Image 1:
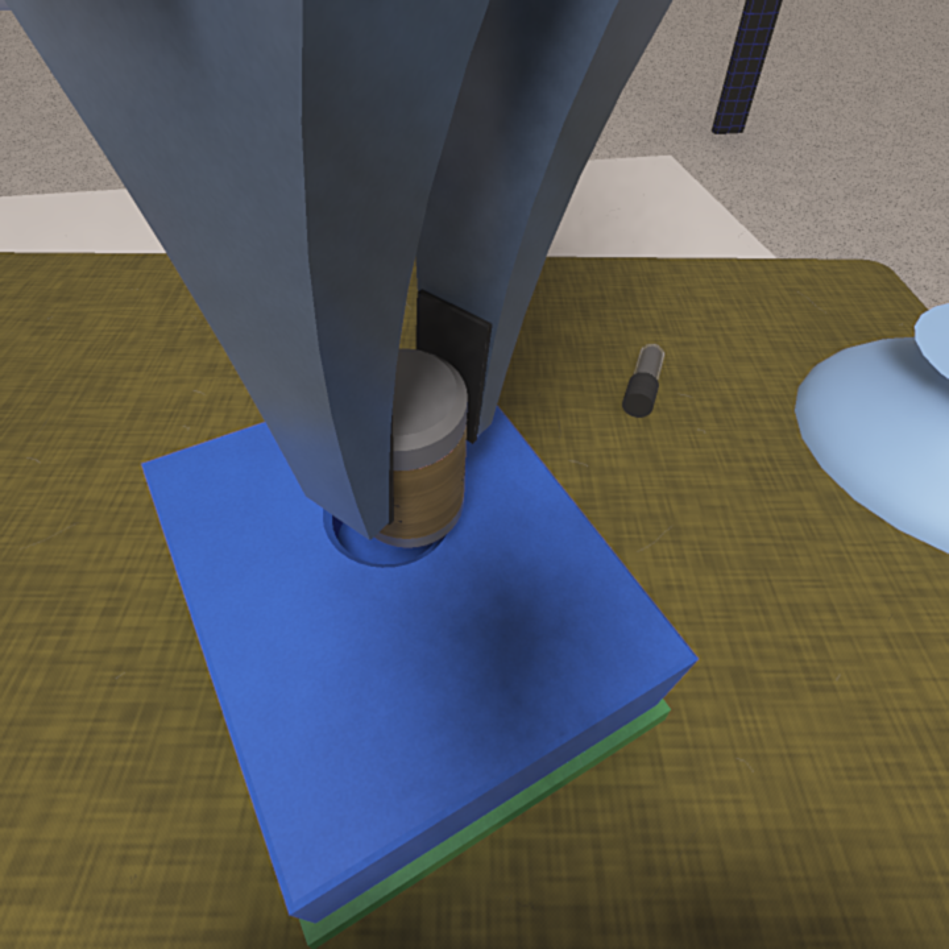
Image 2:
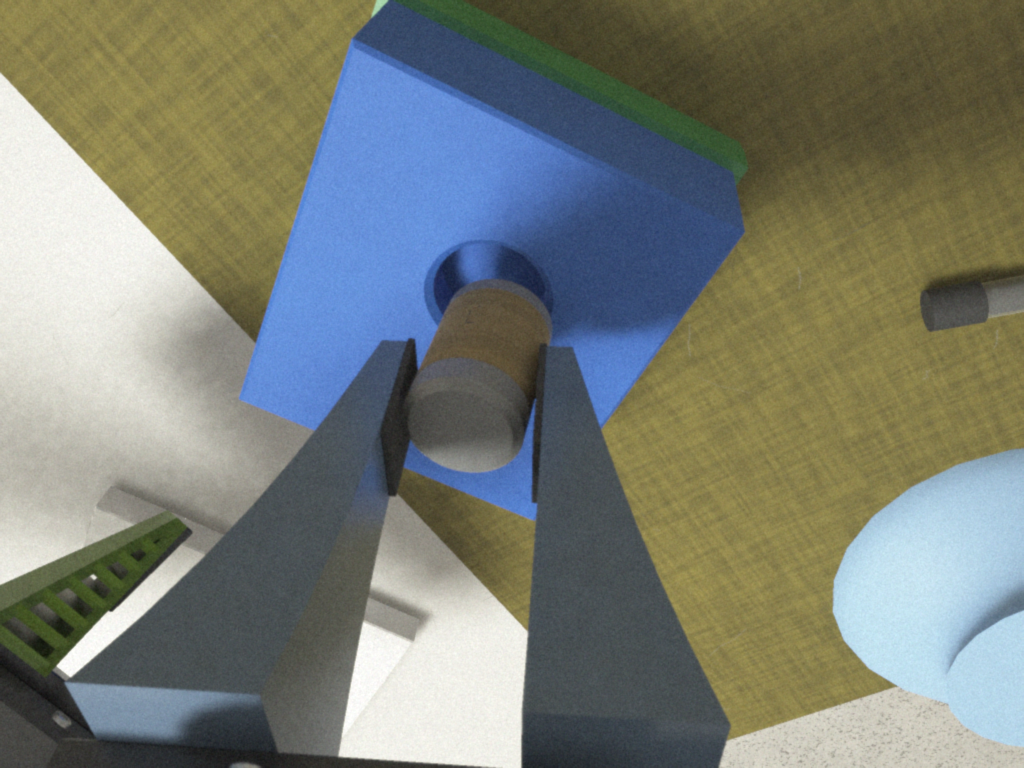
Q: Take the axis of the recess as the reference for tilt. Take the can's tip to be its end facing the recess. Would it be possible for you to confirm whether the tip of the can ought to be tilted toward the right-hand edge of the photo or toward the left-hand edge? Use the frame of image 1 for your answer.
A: It ought to be tilted toward the left-hand edge.

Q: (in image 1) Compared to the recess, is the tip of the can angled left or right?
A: Right.

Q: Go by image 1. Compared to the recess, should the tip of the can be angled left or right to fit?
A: Left.

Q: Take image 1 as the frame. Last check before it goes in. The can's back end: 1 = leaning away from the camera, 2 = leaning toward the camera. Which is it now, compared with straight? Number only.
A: 2

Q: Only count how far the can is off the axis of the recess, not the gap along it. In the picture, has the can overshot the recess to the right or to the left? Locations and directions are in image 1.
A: It has overshot to the right.
